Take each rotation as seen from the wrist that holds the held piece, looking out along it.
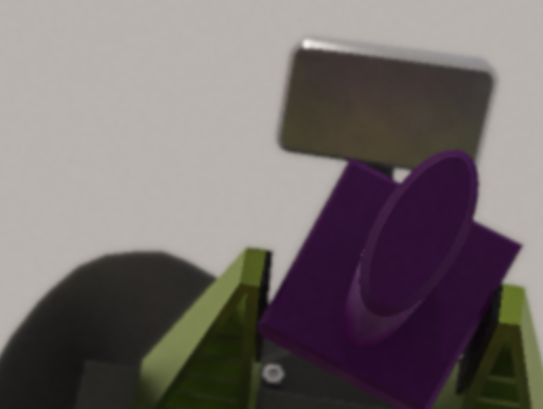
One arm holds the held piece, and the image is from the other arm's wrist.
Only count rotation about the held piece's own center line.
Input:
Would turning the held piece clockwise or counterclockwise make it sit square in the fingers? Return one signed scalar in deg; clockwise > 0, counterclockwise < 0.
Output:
19.2
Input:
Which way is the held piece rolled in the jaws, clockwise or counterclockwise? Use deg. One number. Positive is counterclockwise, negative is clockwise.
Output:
19.2
